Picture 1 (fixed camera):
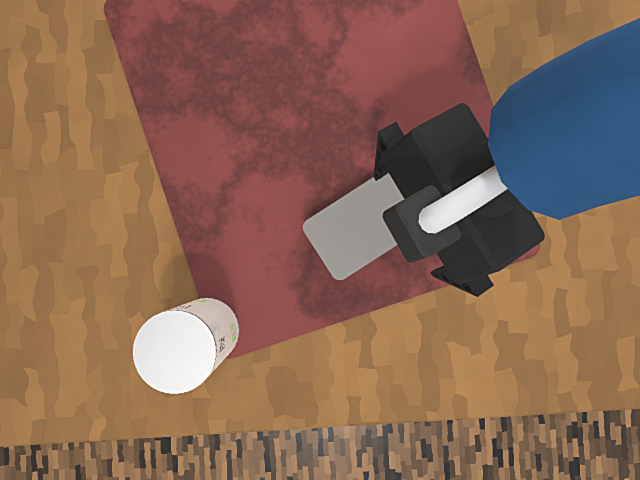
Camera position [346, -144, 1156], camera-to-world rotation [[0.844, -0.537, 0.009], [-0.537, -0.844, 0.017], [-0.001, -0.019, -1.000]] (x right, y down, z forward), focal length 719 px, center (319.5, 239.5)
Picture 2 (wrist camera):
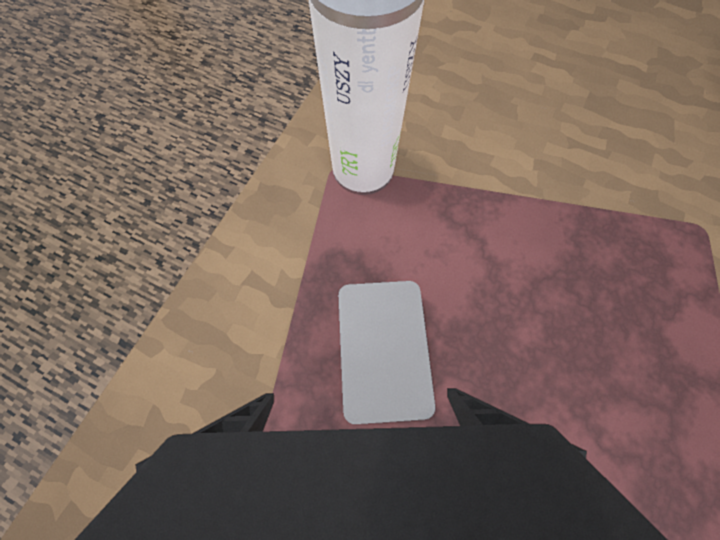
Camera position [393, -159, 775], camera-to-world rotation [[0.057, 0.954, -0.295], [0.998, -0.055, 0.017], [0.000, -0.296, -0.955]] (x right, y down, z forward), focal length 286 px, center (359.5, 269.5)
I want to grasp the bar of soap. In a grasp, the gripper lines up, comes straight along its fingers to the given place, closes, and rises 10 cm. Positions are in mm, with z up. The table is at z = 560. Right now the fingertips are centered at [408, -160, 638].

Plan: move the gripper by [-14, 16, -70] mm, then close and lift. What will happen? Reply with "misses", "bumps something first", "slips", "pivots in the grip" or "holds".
holds
